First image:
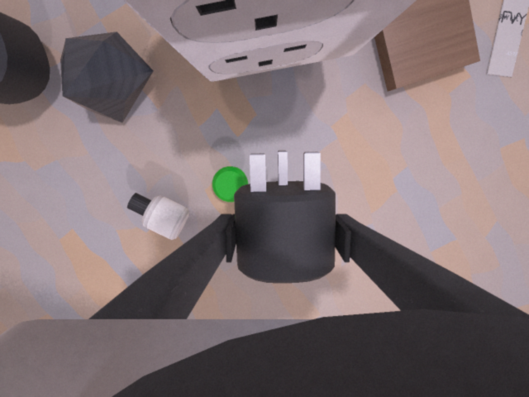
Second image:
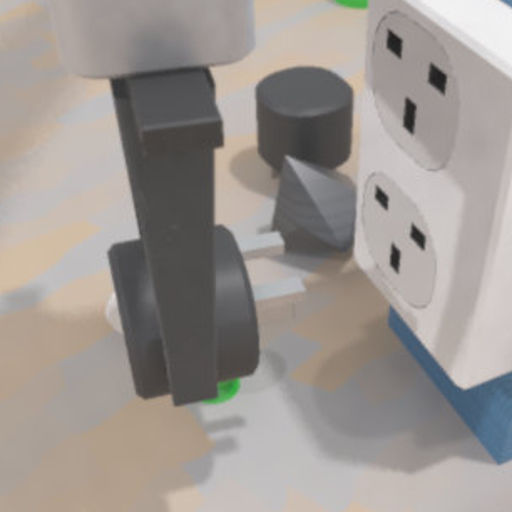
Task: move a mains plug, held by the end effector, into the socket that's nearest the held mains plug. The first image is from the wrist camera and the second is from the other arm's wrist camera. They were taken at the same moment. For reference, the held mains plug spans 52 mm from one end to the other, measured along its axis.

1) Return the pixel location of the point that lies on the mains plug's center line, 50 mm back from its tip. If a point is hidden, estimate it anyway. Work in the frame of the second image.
(128, 321)
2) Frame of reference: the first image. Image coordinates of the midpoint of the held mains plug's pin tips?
(283, 151)
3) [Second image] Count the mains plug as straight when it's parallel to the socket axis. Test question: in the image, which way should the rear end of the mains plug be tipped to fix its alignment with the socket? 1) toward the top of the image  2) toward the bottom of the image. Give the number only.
2
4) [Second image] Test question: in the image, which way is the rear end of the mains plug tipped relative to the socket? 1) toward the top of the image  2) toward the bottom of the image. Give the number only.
1
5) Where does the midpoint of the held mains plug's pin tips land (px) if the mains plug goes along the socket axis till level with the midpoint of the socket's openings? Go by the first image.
(268, 61)
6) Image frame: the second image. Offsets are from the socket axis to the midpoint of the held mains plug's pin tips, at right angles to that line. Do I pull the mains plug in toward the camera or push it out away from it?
Pull it in toward the camera, 2.6 mm.
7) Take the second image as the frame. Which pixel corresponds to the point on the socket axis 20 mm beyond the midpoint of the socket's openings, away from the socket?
(341, 258)
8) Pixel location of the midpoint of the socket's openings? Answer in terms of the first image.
(265, 59)
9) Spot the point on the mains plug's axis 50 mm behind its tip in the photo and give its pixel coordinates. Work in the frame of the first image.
(285, 260)
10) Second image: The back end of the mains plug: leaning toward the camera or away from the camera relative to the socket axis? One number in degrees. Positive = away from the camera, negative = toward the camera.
6
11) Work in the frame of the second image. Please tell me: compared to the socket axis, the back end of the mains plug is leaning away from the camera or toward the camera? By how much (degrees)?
Away, 6 degrees
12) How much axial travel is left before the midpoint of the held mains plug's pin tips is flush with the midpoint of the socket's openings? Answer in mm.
37.4 mm
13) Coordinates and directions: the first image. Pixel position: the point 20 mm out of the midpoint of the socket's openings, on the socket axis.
(274, 110)
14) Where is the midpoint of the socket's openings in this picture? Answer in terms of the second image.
(396, 240)
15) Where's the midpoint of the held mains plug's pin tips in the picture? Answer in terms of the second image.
(292, 288)
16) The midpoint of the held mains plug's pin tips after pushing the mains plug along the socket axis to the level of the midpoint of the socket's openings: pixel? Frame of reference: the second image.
(397, 254)
